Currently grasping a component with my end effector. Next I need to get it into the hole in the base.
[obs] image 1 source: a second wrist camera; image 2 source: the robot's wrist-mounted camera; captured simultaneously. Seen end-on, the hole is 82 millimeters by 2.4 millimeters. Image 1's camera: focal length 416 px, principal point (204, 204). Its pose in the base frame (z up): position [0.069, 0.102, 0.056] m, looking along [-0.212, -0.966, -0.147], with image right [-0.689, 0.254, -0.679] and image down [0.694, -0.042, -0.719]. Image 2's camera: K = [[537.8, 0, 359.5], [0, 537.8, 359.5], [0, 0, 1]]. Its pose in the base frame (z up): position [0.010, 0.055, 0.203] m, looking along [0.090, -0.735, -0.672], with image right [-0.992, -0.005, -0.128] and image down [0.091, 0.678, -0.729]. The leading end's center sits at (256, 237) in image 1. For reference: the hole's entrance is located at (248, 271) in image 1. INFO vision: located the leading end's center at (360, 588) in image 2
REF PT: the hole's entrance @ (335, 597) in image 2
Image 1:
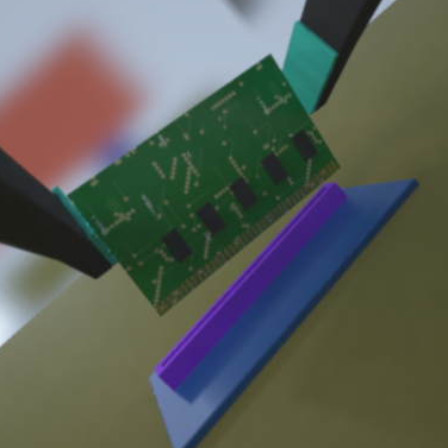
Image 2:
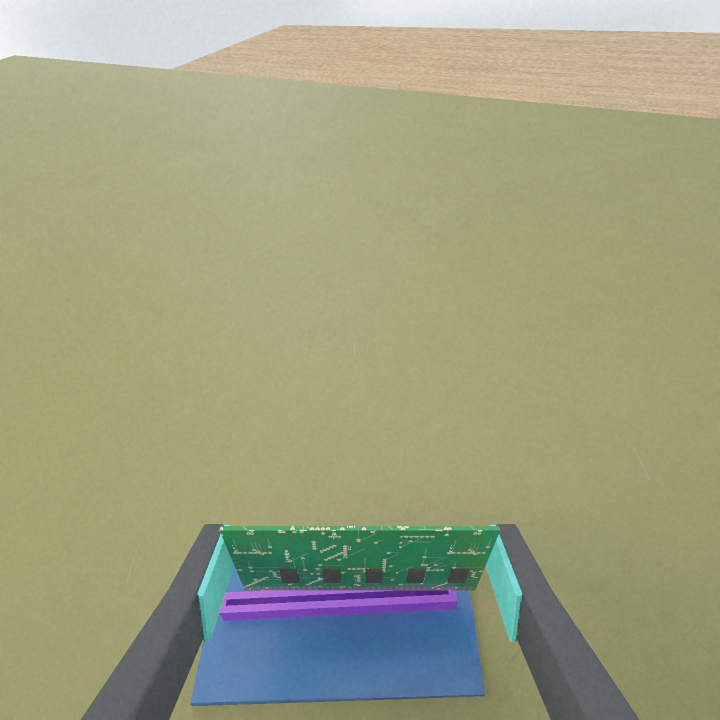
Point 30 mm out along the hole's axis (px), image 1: (187, 207)
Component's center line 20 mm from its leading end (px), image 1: (223, 189)
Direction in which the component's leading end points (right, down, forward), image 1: [0.56, 0.80, 0.19]
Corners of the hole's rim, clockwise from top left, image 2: (229, 599), (444, 588), (445, 594), (228, 605)
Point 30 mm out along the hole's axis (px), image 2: (320, 557)
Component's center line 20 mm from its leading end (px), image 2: (360, 565)
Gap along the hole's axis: 6.3 mm
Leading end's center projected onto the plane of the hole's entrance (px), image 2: (362, 596)
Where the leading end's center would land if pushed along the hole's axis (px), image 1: (268, 250)
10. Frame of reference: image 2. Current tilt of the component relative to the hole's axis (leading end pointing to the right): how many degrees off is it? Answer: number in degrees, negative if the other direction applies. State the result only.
-6
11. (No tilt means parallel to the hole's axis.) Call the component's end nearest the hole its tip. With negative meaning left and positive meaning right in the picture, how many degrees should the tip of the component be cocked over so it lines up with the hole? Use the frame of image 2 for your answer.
6°
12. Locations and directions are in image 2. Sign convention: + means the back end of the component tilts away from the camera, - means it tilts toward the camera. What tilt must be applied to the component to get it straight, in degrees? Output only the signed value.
+6
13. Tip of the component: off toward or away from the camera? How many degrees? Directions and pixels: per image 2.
Away, 6°
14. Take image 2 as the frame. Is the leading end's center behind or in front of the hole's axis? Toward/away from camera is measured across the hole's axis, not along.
In front
